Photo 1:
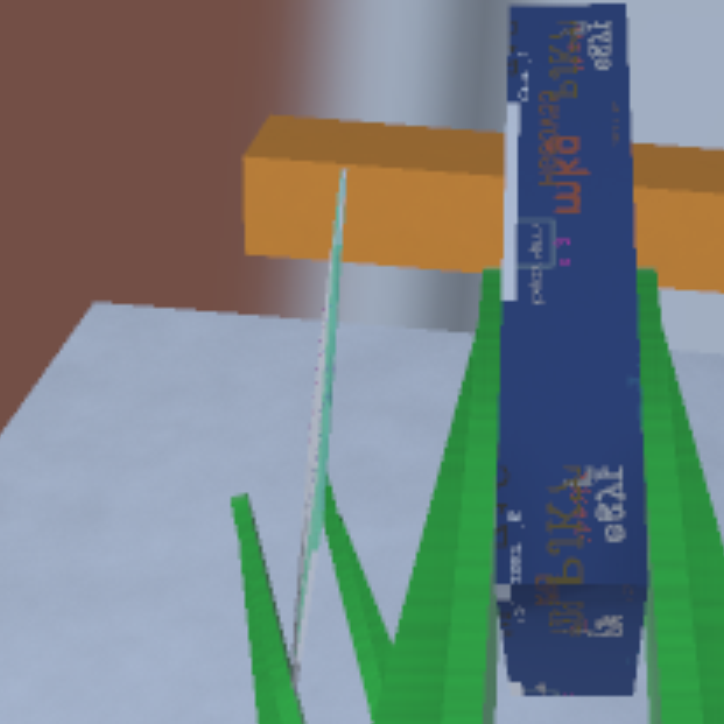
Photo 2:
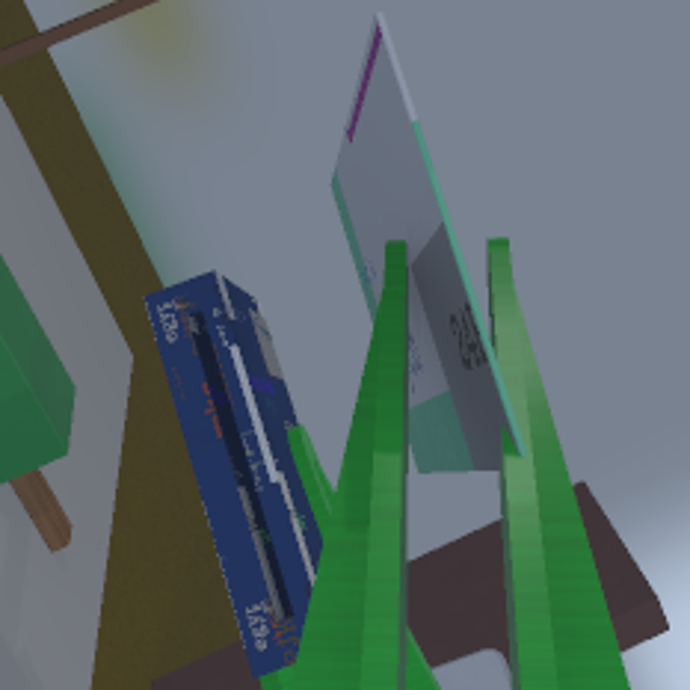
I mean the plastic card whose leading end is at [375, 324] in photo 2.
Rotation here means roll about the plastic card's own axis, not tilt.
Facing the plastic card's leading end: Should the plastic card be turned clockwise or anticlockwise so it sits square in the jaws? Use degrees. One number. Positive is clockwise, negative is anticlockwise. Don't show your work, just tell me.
-17
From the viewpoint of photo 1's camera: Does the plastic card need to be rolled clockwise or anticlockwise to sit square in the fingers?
Anticlockwise
